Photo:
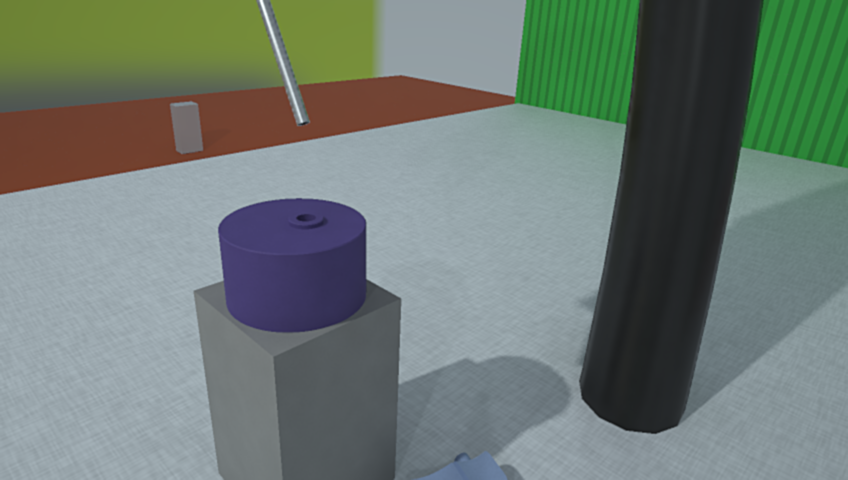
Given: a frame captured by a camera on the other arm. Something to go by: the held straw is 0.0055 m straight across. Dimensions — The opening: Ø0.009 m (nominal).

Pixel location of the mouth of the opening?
[306, 217]
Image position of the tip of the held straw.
[303, 123]
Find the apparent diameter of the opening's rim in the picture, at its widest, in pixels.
20
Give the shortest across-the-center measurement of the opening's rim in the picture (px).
7
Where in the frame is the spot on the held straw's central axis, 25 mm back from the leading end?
[285, 67]
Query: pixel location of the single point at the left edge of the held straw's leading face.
[297, 125]
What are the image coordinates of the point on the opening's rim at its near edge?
[306, 221]
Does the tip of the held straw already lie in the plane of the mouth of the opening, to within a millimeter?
no
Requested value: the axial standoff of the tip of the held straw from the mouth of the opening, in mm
43.6
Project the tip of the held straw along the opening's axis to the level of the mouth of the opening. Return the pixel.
[307, 218]
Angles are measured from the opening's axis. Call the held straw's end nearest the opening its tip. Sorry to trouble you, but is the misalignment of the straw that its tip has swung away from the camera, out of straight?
No
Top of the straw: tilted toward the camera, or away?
Away
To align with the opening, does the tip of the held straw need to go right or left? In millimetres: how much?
0.5 mm left
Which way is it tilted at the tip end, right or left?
right
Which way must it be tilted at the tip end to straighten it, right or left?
left
